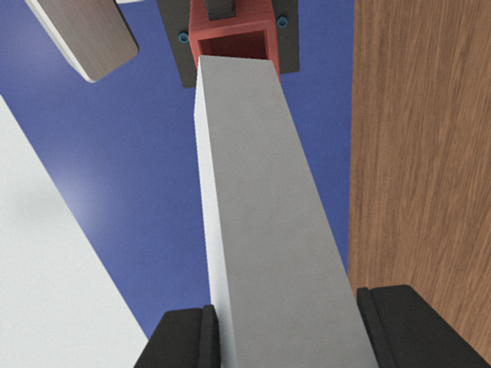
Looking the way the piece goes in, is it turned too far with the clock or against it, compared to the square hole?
With it
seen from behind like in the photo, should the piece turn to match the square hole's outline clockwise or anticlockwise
anticlockwise
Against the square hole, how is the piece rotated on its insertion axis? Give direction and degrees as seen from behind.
Clockwise 17°
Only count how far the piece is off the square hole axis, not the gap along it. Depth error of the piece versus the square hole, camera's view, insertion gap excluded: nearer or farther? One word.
nearer
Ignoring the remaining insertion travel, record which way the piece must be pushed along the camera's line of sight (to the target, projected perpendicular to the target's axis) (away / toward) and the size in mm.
Away, 1 mm
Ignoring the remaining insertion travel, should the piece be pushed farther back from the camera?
Yes.
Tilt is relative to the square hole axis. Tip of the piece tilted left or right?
Left
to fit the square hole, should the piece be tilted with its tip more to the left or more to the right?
right
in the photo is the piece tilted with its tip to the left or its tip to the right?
left
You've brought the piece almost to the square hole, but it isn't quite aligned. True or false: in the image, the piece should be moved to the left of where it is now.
False
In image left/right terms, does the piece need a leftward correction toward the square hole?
No
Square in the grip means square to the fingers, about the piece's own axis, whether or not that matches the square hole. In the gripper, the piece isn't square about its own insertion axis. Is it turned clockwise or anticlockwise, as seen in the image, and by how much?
clockwise, 17°
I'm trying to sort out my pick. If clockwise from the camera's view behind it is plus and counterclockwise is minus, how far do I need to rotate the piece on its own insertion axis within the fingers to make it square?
-17°
